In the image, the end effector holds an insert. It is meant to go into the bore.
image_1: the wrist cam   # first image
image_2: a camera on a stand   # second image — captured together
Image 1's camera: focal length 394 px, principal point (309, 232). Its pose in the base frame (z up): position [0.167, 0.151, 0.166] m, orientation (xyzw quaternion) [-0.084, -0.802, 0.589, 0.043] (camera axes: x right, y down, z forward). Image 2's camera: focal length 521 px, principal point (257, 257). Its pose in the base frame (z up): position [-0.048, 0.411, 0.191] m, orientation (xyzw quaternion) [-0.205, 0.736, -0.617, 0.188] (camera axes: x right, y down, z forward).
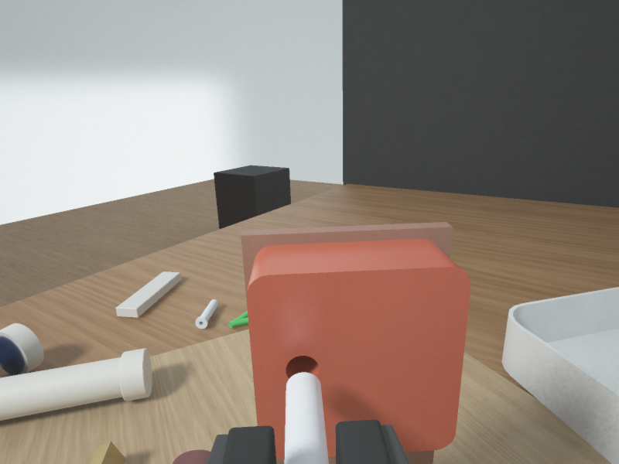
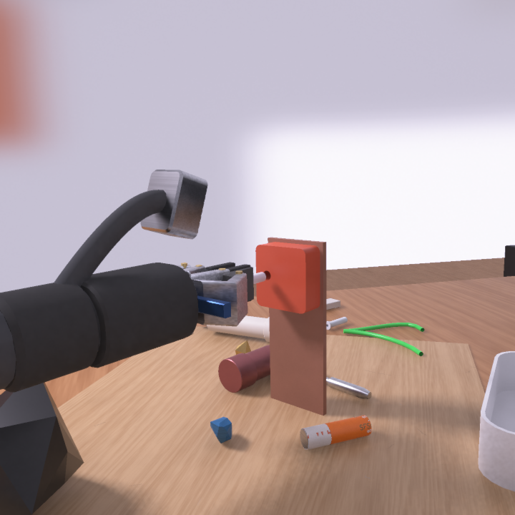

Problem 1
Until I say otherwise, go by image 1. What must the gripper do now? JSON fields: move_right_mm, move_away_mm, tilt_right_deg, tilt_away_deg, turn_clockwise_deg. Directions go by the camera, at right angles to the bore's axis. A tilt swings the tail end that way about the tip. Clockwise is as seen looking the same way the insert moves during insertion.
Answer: {"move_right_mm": -0.1, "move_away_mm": 0.0, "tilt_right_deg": 0, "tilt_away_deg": 0, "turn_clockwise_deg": 0}
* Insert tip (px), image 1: (303, 387)
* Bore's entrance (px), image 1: (302, 370)
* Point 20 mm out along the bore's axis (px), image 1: (305, 442)
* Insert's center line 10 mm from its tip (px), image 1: (304, 423)
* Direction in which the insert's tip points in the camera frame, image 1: [-0.04, -0.30, 0.95]
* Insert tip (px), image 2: (262, 276)
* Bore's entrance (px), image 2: (266, 275)
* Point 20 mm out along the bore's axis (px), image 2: (249, 280)
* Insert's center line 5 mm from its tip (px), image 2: (258, 277)
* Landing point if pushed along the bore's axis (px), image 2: (267, 275)
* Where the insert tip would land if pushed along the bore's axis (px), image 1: (302, 370)
